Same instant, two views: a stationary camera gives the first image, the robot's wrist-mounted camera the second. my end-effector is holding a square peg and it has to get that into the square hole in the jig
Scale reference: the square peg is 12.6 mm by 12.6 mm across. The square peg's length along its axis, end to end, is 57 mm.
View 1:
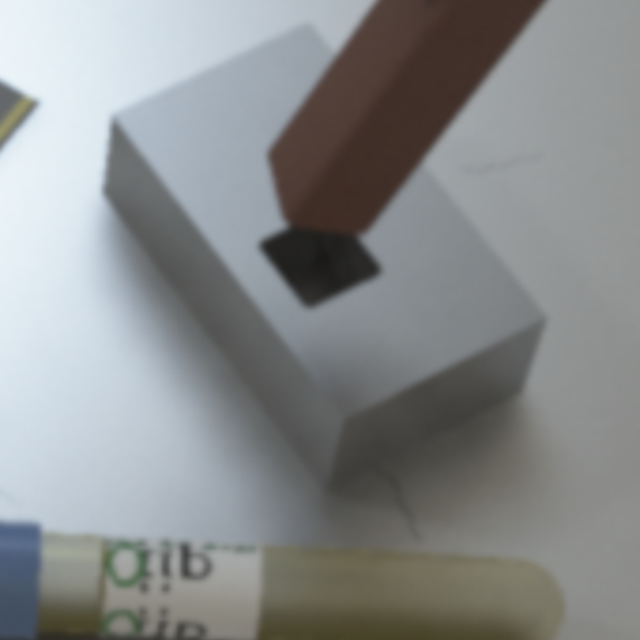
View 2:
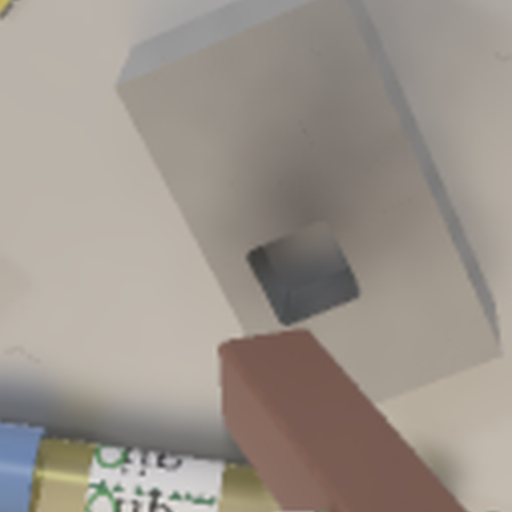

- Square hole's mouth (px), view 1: x=320, y=257
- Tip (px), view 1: x=316, y=192
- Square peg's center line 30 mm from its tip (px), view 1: x=429, y=41
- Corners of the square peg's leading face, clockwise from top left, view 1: x=264, y=148, x=349, y=161, x=369, y=237, x=283, y=224
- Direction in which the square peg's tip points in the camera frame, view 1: [-0.35, 0.52, 0.78]
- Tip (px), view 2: x=266, y=378
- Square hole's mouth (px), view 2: x=304, y=274
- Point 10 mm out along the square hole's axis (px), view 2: x=301, y=304
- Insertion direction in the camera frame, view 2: [-0.02, -0.51, 0.86]
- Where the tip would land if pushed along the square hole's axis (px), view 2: x=275, y=306
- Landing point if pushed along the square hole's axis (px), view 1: x=295, y=290

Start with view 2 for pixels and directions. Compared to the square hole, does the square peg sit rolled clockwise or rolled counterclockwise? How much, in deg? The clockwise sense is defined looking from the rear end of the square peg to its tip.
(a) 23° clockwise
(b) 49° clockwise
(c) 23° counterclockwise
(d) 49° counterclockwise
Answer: a

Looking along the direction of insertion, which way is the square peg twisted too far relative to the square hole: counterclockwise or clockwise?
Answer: clockwise

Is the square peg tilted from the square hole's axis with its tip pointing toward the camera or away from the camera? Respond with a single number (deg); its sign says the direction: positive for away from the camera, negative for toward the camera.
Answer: 5

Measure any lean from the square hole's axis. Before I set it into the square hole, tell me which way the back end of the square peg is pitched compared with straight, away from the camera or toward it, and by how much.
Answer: Toward the camera by 5°

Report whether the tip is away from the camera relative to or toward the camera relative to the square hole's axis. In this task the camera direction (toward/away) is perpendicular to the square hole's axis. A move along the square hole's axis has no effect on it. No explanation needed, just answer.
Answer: Away

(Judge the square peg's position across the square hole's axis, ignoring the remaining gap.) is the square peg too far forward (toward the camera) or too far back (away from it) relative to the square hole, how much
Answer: too far back, 5.3 mm

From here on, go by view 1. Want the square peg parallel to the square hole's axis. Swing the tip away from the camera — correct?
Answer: Yes

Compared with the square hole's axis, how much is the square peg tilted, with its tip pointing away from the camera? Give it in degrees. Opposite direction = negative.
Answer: -10
